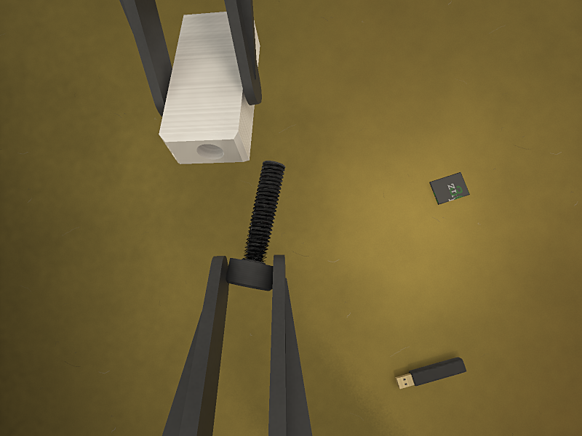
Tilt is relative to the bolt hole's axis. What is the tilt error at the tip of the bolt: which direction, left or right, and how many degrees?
Right, 7°
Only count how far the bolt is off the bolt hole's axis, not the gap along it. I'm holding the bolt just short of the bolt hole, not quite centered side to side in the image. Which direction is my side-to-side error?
Rightward.
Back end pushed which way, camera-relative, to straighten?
Toward the camera.
